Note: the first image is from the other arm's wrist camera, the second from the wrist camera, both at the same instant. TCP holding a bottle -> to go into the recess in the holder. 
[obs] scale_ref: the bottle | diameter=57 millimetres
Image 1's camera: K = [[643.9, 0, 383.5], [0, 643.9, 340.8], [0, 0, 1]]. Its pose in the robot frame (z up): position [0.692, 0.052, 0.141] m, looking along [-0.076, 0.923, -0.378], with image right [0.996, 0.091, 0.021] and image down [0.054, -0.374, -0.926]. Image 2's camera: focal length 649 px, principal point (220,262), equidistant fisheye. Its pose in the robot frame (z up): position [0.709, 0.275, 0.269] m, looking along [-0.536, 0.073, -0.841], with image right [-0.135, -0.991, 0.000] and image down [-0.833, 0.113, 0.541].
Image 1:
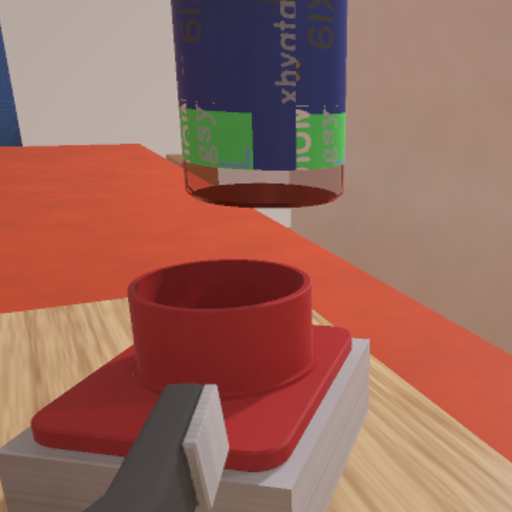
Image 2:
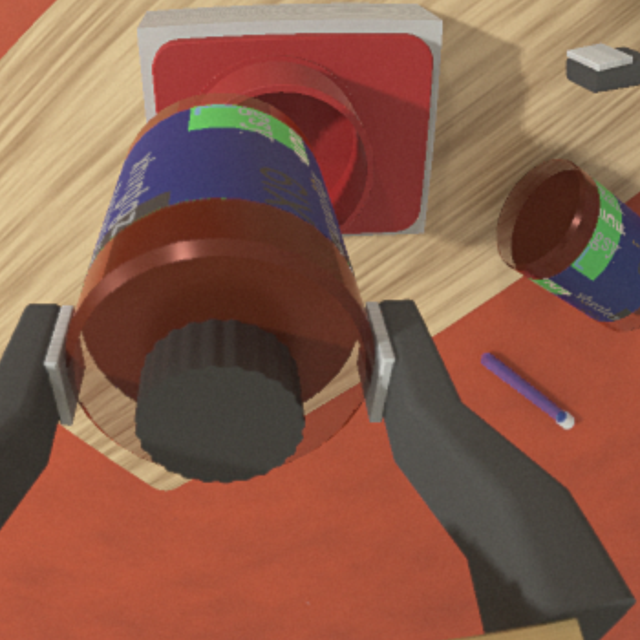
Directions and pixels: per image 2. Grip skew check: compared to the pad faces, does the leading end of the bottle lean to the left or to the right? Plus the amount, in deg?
0°
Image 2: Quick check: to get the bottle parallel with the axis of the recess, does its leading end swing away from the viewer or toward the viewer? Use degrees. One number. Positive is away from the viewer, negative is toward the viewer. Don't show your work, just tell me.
-1
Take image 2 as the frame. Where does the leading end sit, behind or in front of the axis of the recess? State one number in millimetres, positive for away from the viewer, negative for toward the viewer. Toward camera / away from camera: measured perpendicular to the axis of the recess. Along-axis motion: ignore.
-12.2
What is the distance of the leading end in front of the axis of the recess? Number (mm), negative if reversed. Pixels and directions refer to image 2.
+12.2
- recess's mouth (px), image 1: (221,281)
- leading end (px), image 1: (266,194)
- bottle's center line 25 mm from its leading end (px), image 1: (264,122)
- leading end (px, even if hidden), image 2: (220,185)
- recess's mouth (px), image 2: (281,175)
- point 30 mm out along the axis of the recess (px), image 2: (289,218)
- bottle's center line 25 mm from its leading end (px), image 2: (220,226)
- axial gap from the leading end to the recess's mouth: 28.3 mm
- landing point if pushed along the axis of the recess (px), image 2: (220,147)
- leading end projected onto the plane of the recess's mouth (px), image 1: (269,269)
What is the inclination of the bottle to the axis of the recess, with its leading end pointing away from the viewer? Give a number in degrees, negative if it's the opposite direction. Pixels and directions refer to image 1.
0
